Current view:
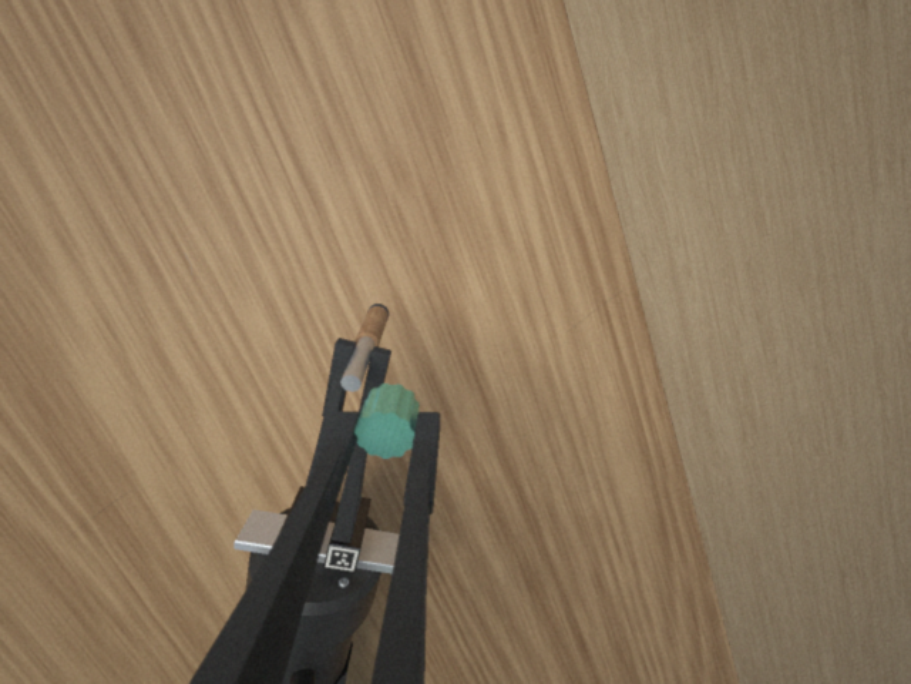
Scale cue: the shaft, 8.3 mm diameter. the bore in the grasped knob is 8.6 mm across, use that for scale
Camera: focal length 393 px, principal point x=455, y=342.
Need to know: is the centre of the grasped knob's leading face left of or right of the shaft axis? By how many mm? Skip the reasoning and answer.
19 mm right

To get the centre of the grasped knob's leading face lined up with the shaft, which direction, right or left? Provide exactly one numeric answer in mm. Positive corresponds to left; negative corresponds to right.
19

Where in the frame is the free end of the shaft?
x=351, y=383

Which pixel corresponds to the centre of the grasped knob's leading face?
x=392, y=405

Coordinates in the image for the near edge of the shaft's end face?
x=353, y=375

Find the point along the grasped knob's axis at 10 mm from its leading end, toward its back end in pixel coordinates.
x=388, y=421

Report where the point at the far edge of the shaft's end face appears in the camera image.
x=349, y=391

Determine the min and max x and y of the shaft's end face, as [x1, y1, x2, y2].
[341, 375, 360, 391]

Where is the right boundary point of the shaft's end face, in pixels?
x=360, y=386

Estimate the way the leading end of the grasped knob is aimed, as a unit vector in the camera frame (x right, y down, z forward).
[0.01, -0.45, 0.89]

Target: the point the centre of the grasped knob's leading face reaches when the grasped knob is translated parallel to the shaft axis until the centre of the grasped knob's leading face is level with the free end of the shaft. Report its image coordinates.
x=394, y=398

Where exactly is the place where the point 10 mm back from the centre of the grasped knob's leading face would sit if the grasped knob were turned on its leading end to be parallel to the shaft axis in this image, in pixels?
x=389, y=421
